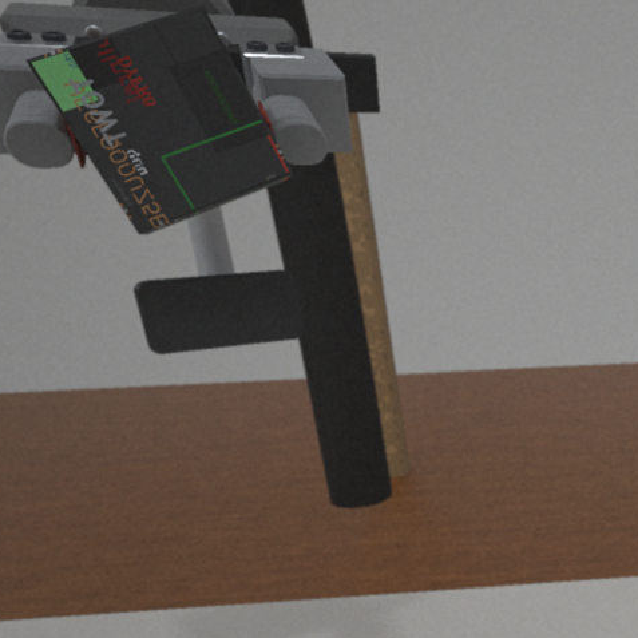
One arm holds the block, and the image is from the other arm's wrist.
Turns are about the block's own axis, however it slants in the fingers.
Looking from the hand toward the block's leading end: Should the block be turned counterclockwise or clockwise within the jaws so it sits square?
Counterclockwise
